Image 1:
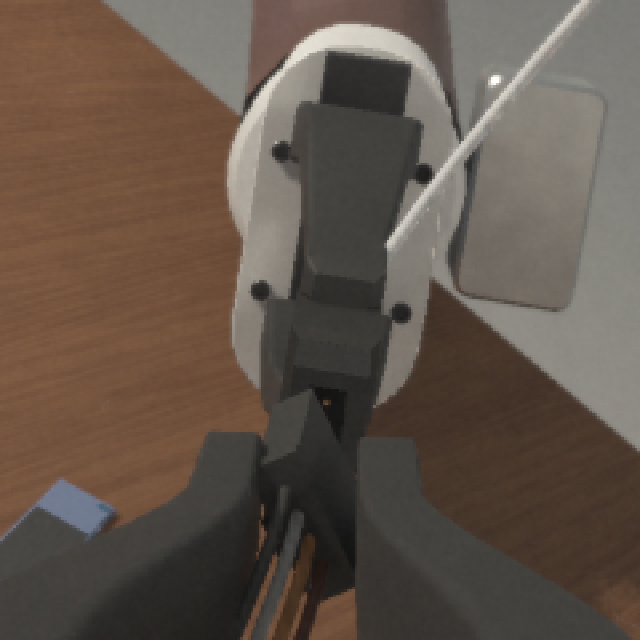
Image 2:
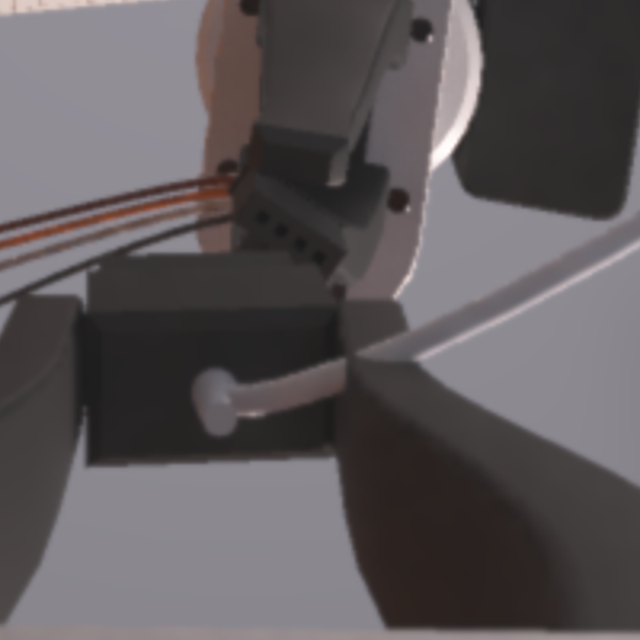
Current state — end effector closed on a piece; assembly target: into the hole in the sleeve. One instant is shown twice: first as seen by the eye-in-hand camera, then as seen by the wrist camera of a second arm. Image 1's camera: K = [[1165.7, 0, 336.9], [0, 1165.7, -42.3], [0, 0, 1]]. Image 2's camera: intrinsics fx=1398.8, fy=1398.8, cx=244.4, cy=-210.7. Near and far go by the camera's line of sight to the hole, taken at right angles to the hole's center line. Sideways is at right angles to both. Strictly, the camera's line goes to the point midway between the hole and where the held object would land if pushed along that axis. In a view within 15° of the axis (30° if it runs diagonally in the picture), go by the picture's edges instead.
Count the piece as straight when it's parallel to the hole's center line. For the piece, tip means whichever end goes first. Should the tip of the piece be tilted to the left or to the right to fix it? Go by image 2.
The tip should be tilted to the right.
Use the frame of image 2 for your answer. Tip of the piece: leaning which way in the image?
Left
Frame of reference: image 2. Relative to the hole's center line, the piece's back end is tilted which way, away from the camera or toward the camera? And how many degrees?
away, 5 deg
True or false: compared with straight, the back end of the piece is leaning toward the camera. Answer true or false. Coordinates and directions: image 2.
false
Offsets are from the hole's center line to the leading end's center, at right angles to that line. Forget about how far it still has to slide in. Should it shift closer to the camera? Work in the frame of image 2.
Yes
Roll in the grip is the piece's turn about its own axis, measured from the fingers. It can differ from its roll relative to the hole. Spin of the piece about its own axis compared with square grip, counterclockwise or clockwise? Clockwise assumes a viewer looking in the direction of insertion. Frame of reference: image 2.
counterclockwise
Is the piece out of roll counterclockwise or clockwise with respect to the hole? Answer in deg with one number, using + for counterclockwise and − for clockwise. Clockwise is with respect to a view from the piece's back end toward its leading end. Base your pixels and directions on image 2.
35
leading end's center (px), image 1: (318, 449)
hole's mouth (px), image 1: (321, 435)
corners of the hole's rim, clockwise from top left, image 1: (309, 385), (349, 391), (333, 484), (294, 478)
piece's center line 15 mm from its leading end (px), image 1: (306, 511)
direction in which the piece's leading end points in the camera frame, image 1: [0.07, -0.05, 1.00]
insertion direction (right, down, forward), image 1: [0.05, -0.16, 0.99]
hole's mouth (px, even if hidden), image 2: (193, 304)
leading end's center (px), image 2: (290, 237)
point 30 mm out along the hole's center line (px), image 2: (175, 227)
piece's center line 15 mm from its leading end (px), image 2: (286, 211)
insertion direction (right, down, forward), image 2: [0.12, -0.02, -0.99]
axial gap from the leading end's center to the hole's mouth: 27 mm
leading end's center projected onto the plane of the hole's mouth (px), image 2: (327, 309)
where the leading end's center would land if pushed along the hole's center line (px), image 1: (330, 342)
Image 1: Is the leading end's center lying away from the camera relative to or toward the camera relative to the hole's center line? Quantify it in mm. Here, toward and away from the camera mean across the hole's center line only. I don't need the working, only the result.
toward, 15 mm
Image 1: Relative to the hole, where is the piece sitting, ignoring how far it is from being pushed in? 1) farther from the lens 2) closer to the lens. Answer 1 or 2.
2
